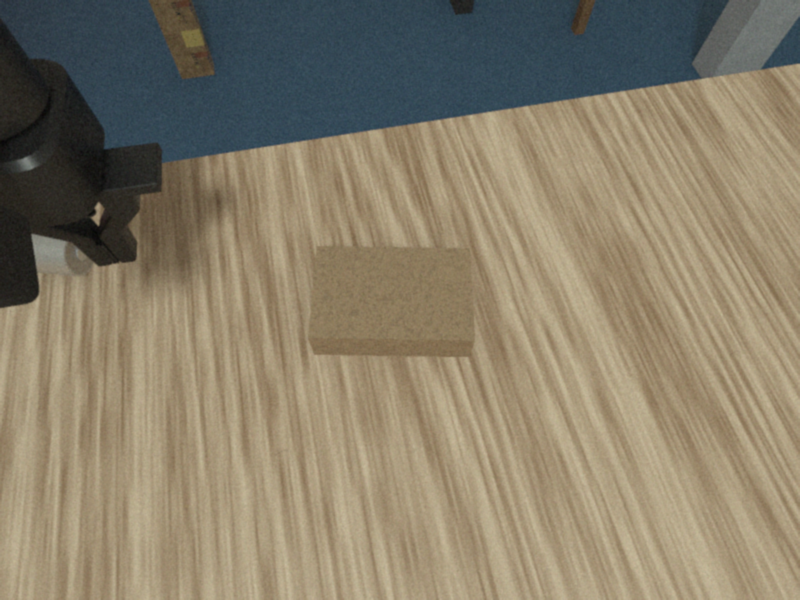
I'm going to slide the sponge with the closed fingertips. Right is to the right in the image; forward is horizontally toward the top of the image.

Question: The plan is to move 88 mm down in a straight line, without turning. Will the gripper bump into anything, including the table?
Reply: Yes.
